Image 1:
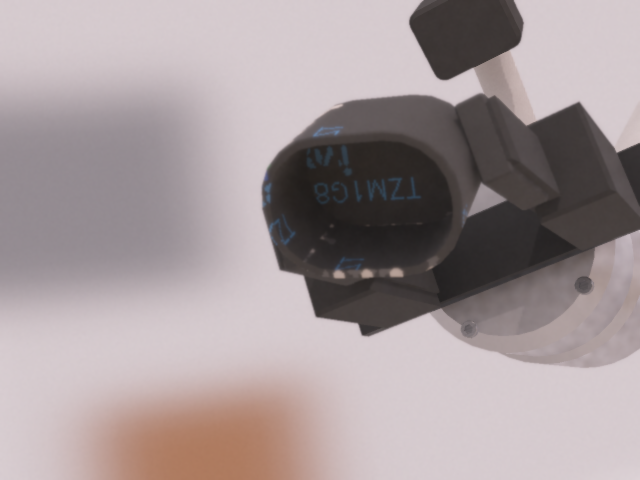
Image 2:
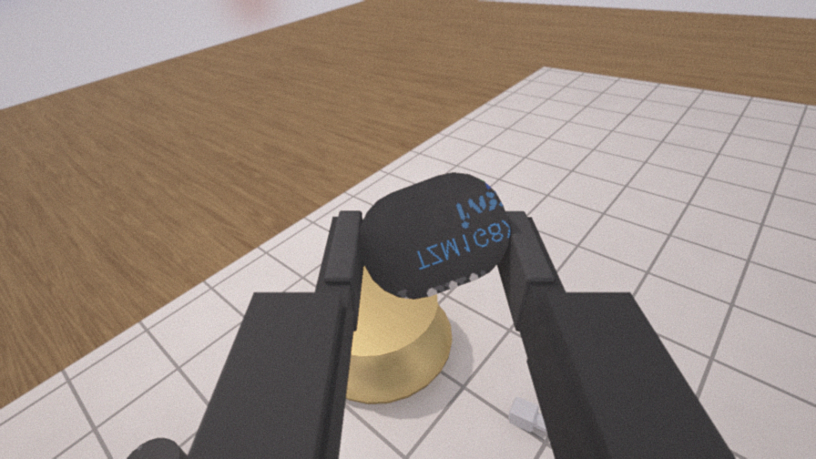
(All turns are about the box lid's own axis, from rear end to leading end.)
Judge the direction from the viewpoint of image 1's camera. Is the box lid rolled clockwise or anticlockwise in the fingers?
Clockwise
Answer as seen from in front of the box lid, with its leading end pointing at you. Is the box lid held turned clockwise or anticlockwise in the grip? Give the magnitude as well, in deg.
Clockwise, 20.5 degrees
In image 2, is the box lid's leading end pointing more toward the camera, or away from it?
Away
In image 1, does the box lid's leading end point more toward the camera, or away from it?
Toward
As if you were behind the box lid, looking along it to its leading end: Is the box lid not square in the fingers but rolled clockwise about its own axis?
No
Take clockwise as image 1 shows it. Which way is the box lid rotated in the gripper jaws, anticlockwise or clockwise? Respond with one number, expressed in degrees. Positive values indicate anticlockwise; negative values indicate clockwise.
-20.5
